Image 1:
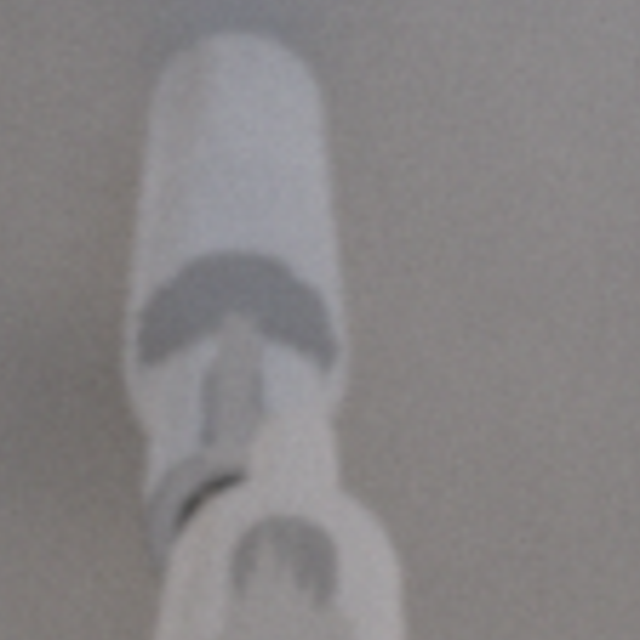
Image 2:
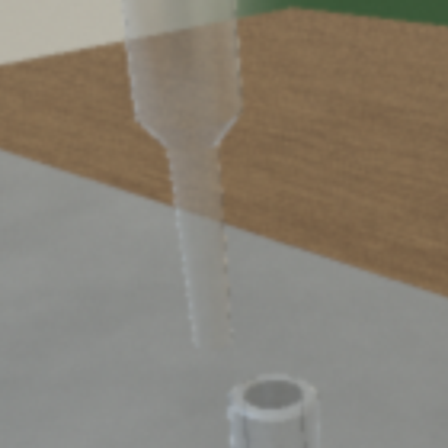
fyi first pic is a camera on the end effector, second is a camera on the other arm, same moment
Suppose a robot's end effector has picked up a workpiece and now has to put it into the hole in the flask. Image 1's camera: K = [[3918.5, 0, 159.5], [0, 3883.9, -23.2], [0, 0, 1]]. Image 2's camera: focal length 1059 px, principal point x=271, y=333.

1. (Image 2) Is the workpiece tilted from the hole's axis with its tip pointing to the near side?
no
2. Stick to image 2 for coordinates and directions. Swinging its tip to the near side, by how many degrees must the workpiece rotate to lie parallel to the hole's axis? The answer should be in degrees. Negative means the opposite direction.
2
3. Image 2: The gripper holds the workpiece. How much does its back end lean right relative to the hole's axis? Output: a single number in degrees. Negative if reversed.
-2
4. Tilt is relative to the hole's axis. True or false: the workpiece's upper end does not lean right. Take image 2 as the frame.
true
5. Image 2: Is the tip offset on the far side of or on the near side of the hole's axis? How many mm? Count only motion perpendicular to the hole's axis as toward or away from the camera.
far side, 3 mm
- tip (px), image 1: x=295, y=446
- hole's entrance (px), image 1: x=235, y=534
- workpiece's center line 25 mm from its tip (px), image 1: x=283, y=591
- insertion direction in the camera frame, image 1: [0.02, -0.17, 0.99]
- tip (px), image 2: x=213, y=341
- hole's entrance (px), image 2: x=273, y=394
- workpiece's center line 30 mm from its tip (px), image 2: x=183, y=54
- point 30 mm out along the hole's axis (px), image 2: x=261, y=108
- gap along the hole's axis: 5 mm
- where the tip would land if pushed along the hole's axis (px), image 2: x=216, y=382
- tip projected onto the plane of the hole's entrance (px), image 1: x=293, y=419
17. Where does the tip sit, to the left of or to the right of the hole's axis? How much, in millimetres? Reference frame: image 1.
right, 3 mm
